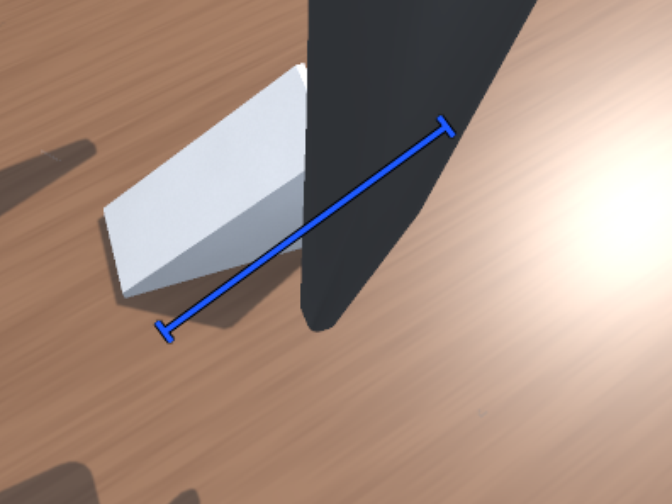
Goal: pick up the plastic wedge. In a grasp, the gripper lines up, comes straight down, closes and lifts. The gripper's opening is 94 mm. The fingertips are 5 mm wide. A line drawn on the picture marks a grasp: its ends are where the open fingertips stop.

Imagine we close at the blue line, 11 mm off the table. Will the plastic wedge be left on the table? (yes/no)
yes
